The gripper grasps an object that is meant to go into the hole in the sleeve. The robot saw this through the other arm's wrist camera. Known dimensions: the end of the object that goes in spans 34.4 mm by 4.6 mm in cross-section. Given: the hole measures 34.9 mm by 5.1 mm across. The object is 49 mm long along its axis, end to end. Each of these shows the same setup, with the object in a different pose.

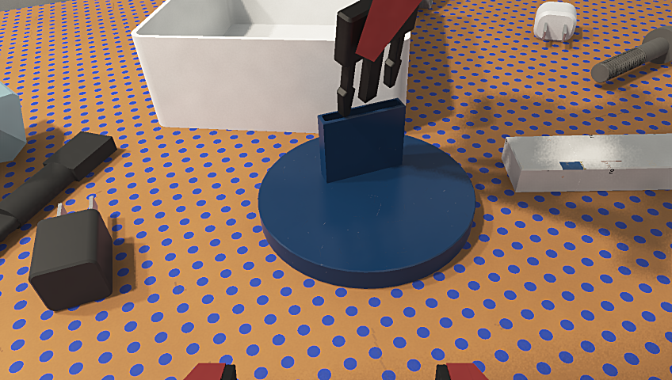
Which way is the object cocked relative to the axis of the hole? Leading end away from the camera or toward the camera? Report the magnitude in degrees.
away, 14°

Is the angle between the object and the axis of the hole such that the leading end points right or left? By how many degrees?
left, 6°

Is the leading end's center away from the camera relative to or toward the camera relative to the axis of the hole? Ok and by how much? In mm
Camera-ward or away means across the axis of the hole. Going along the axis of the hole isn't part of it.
away, 5 mm

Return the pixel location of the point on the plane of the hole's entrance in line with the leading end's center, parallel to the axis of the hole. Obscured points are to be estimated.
[367, 103]

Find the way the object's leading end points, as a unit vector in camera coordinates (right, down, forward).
[-0.06, 0.58, 0.81]

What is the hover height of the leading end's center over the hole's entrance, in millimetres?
3 mm

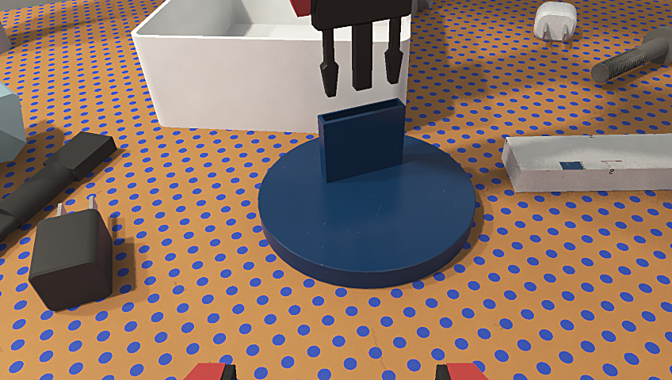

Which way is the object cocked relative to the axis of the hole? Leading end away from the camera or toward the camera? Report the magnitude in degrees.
0°

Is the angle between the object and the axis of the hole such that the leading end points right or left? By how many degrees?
0°

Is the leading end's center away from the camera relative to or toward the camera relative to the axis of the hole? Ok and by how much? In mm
0 mm

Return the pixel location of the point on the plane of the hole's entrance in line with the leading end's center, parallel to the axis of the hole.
[362, 110]

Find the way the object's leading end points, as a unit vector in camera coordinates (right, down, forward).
[0.03, 0.76, 0.64]

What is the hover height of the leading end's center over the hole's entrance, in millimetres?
11 mm

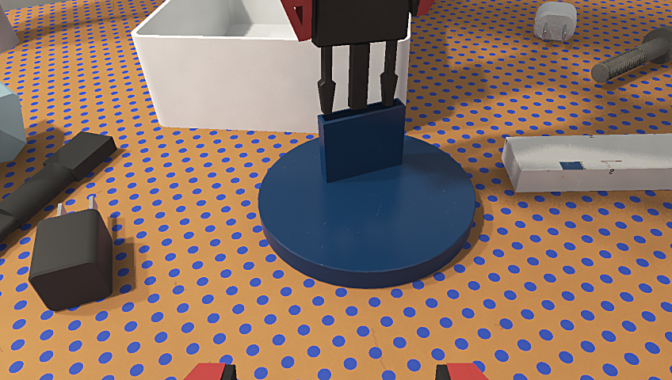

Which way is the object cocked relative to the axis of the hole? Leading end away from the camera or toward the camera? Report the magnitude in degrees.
toward, 7°

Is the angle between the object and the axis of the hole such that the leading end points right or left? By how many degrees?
left, 2°

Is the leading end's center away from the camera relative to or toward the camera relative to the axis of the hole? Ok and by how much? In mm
toward, 1 mm

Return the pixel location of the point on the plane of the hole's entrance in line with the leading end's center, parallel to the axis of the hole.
[357, 111]

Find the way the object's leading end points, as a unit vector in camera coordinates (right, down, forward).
[-0.01, 0.84, 0.55]

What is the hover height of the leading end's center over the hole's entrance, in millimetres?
2 mm

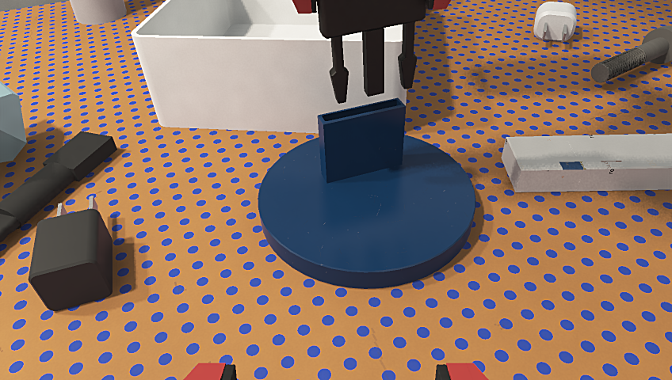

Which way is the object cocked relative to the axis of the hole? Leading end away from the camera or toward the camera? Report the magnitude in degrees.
away, 4°

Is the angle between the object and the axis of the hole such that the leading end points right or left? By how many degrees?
right, 2°

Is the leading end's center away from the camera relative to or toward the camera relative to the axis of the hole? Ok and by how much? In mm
toward, 7 mm

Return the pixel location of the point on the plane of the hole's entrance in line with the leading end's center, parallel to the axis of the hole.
[373, 118]

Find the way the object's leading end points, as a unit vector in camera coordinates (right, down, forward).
[0.07, 0.72, 0.69]

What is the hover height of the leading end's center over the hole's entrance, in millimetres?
12 mm

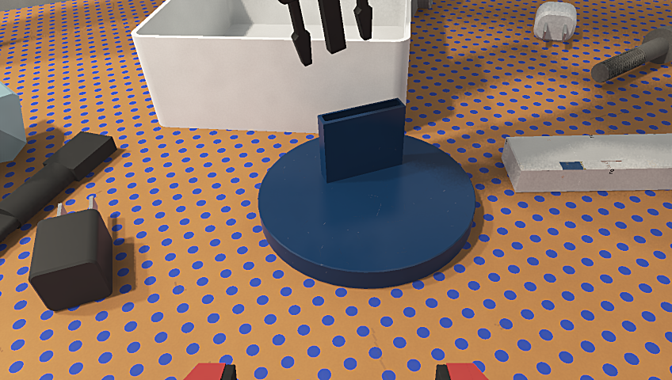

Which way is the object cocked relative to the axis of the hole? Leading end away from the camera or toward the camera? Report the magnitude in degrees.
away, 10°

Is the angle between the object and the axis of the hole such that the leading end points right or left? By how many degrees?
right, 6°

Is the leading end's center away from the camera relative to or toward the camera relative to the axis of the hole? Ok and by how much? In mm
away, 8 mm

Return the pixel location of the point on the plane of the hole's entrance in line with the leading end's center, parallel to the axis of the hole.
[338, 100]

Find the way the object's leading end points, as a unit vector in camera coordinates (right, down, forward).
[0.14, 0.63, 0.76]

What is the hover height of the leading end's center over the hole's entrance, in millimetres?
24 mm

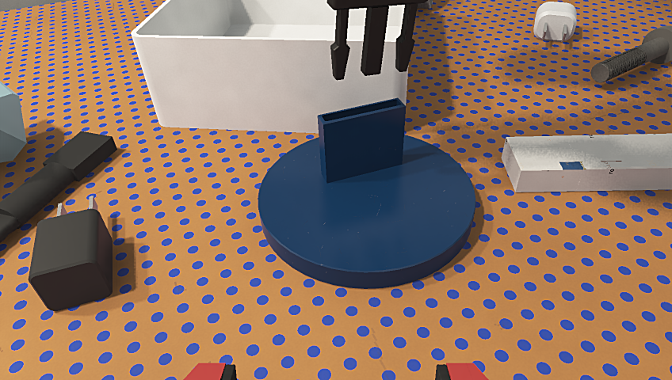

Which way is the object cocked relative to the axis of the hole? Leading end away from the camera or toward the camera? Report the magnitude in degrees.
away, 1°

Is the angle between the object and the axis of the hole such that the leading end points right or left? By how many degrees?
left, 5°

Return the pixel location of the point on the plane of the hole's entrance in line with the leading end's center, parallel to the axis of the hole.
[369, 109]

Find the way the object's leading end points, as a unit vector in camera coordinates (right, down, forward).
[-0.06, 0.75, 0.66]

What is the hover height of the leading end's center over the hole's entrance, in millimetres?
17 mm

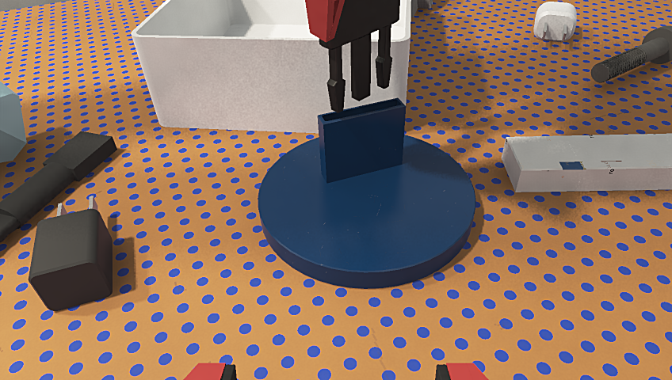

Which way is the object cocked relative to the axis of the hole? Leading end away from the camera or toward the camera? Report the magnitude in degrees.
0°

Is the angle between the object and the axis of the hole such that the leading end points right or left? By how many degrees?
0°

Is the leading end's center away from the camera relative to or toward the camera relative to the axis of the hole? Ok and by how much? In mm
away, 3 mm

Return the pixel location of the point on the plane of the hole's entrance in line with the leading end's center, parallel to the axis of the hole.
[360, 106]

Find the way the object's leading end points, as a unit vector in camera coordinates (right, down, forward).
[0.03, 0.76, 0.64]

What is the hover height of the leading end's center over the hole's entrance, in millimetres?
5 mm
